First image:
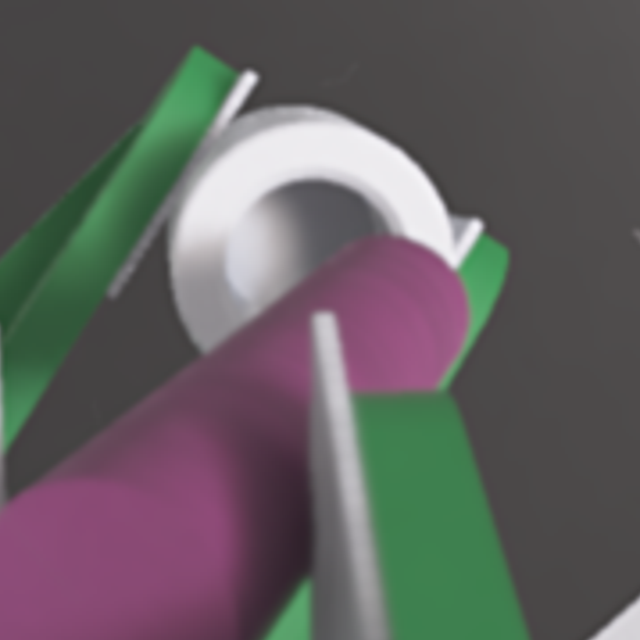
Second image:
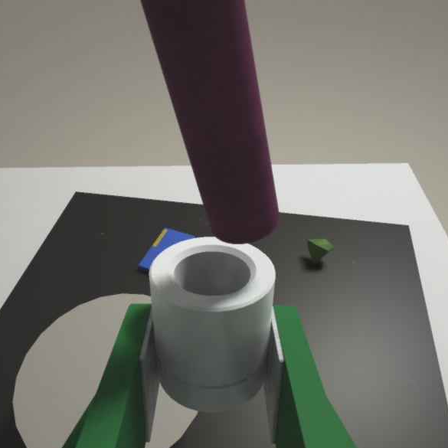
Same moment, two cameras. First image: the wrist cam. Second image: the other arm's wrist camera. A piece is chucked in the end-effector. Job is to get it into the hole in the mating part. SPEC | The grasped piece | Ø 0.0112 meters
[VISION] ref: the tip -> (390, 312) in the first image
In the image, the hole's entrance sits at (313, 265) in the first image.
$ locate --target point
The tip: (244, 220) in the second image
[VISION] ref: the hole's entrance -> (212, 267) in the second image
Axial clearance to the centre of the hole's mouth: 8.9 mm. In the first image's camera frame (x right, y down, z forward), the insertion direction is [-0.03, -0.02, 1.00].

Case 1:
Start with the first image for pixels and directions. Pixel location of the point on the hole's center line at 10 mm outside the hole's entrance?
(325, 284)
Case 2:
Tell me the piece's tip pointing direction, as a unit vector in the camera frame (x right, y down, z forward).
[0.26, -0.04, 0.96]
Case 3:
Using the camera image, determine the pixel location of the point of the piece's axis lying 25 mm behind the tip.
(318, 388)
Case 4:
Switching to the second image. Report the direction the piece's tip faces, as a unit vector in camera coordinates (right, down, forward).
[0.22, 0.74, 0.63]
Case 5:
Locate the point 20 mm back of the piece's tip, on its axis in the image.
(217, 104)
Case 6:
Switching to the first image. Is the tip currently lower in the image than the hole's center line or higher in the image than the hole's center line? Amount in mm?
2.2 mm lower
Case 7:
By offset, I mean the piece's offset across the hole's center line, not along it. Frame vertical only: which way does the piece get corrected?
Toward the top
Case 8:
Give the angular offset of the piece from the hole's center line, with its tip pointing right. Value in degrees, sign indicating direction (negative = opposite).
17
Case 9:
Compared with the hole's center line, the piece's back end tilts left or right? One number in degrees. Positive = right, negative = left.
-17
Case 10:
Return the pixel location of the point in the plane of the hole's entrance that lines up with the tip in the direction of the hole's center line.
(375, 293)
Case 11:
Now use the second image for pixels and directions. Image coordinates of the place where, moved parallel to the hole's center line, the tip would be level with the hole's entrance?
(242, 265)
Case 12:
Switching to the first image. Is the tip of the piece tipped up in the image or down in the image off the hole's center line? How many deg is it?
1 degree up
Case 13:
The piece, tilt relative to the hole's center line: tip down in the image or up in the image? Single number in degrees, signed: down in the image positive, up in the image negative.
-1
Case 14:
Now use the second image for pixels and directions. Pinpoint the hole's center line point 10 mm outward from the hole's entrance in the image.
(212, 215)
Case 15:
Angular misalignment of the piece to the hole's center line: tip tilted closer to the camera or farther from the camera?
Farther
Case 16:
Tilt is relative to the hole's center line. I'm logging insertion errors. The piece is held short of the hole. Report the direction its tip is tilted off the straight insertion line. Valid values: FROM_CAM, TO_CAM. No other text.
FROM_CAM
